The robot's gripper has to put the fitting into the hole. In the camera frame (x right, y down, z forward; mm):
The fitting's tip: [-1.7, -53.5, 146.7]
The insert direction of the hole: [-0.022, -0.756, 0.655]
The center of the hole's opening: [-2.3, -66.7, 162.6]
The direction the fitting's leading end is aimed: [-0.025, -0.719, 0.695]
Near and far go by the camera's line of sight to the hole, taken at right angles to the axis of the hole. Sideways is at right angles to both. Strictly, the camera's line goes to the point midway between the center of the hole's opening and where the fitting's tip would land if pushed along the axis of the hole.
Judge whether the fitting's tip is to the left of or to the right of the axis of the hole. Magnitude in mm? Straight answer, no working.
Right, 0.2 mm

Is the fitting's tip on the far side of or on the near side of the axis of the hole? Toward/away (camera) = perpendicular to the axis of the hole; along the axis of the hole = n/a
Near side

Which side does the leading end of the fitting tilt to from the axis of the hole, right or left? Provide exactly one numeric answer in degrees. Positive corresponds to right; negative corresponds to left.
0

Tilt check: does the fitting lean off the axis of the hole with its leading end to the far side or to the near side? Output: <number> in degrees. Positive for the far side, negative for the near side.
3
